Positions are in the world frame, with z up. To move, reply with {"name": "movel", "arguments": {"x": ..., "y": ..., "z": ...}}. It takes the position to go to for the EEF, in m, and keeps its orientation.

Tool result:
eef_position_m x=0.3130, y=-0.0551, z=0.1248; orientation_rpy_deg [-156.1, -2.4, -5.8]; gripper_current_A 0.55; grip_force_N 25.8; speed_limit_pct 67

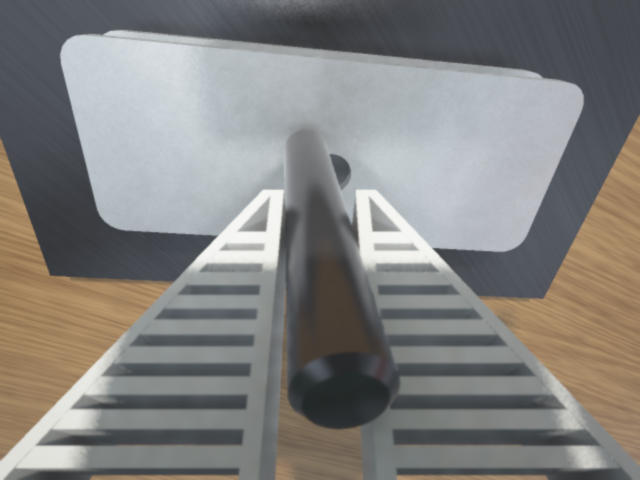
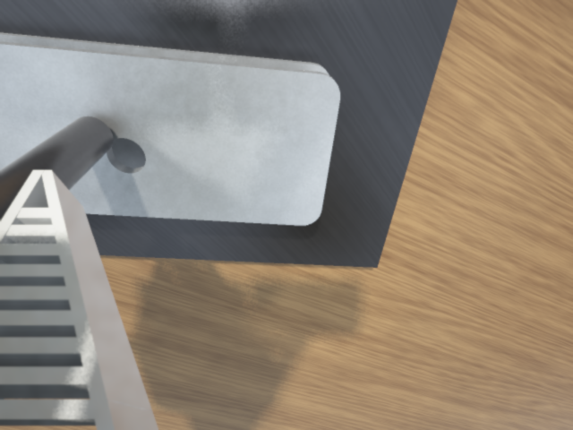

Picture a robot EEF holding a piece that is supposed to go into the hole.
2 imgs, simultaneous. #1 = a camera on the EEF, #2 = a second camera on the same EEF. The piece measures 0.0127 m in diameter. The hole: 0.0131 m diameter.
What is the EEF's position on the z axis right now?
0.1248 m
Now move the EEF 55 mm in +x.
{"name": "movel", "arguments": {"x": 0.3680, "y": -0.0551, "z": 0.1248}}
